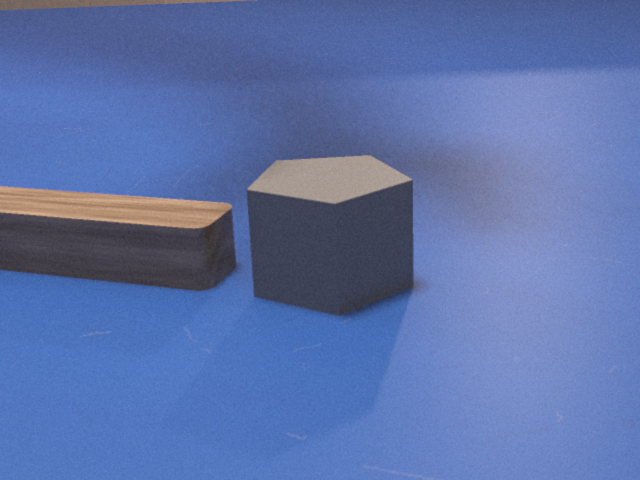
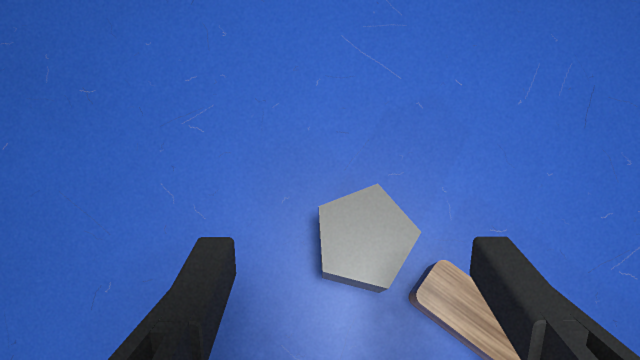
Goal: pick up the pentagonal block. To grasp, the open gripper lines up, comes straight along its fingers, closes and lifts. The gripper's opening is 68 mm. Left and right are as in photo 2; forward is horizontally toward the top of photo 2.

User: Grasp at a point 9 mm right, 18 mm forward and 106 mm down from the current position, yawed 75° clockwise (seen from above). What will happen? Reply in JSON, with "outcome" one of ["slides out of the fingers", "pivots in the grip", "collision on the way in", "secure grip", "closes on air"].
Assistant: {"outcome": "secure grip"}
